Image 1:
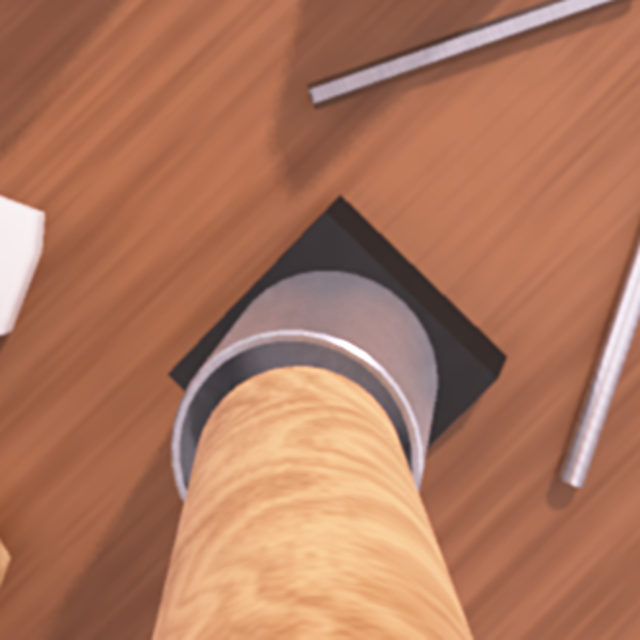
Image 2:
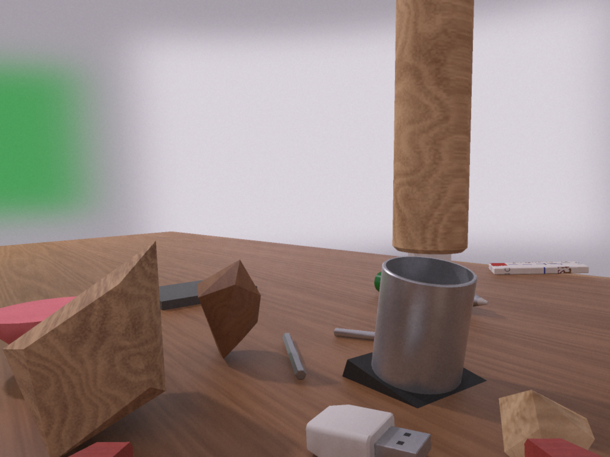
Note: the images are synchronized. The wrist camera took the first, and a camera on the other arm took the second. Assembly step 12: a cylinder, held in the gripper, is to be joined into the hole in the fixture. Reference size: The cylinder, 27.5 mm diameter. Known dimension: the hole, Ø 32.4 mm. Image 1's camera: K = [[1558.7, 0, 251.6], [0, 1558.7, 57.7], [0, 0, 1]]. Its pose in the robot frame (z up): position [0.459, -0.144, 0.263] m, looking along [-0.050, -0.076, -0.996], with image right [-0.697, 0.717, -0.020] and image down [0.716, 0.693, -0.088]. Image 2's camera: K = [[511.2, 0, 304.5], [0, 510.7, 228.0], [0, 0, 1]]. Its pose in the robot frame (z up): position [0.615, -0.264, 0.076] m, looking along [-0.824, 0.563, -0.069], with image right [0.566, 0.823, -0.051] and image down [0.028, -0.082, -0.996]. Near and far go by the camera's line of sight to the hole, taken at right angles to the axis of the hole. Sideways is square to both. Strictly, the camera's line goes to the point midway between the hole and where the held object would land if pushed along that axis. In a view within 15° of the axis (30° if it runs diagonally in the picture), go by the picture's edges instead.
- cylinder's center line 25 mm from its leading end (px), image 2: (430, 183)

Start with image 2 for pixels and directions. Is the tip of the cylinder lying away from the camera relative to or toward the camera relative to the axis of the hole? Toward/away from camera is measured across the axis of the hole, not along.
away

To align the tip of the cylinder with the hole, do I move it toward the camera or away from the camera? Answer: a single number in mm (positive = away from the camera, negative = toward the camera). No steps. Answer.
-1.5
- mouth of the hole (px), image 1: (294, 456)
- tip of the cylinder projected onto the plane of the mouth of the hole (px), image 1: (305, 452)
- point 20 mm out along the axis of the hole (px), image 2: (435, 218)
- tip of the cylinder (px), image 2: (429, 250)
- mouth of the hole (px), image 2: (428, 269)

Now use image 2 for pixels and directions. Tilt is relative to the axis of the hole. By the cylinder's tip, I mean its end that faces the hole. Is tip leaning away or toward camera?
toward

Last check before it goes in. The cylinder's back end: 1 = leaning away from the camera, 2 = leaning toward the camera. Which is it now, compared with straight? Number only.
1
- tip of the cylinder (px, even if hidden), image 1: (298, 468)

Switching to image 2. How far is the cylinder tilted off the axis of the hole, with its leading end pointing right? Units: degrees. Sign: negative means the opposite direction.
6

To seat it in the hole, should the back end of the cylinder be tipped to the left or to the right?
right
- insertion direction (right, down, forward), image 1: [0.16, -0.06, 0.98]
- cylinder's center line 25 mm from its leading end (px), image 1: (302, 517)
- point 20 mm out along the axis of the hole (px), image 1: (272, 507)
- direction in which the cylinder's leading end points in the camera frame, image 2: [0.00, 1.00, 0.08]
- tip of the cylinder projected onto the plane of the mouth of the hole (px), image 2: (426, 268)
